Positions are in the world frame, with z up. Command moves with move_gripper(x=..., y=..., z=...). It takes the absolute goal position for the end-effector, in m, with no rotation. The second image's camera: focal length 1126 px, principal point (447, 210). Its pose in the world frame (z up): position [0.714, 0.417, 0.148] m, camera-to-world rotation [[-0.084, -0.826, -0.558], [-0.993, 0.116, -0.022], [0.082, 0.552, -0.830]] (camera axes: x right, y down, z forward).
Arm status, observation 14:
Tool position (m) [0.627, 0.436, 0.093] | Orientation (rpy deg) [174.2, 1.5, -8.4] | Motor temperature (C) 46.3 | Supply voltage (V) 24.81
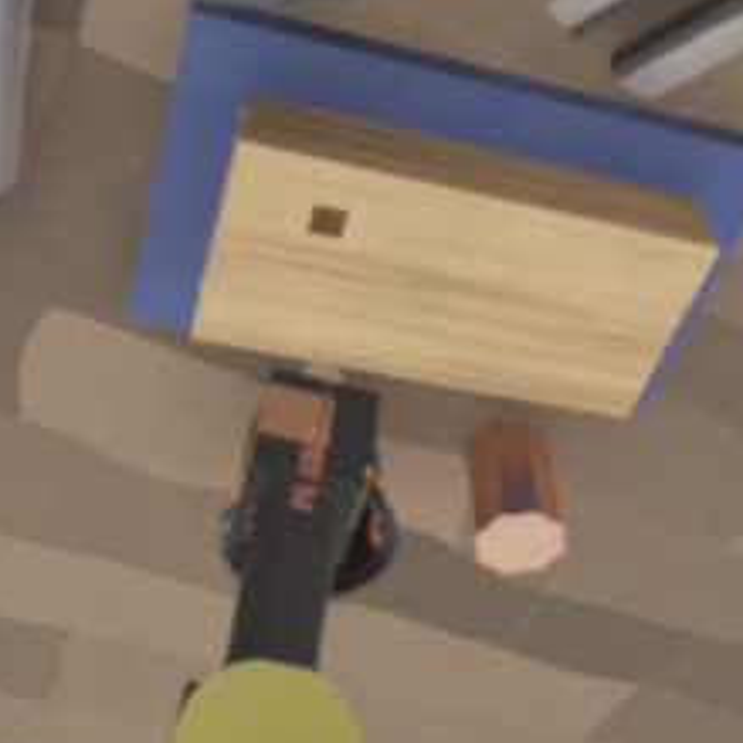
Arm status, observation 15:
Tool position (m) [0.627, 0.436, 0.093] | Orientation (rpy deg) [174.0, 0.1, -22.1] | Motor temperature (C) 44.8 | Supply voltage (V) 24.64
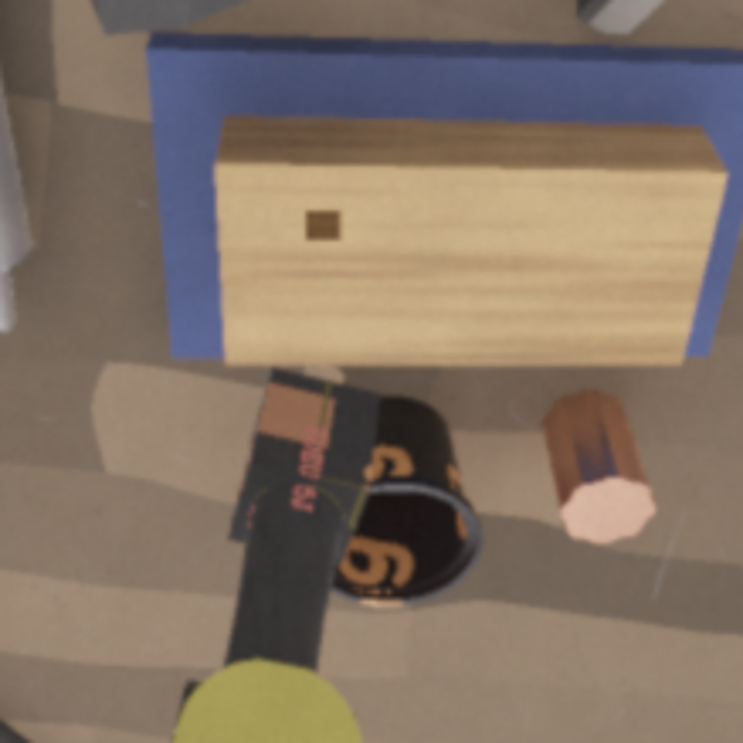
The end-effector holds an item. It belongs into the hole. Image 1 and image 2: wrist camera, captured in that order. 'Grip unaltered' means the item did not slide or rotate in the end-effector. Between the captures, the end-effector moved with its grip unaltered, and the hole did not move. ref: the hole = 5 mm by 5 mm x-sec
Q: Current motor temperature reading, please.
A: 44.8 C
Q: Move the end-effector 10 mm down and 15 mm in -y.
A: move_gripper(x=0.627, y=0.421, z=0.083)
